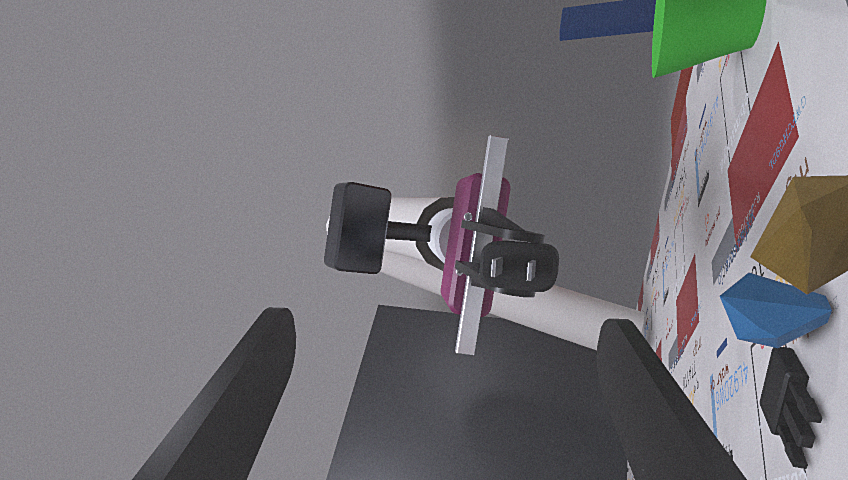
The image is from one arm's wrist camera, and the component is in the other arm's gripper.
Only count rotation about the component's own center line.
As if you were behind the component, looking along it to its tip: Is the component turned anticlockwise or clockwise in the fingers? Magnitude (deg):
Clockwise, 5 degrees
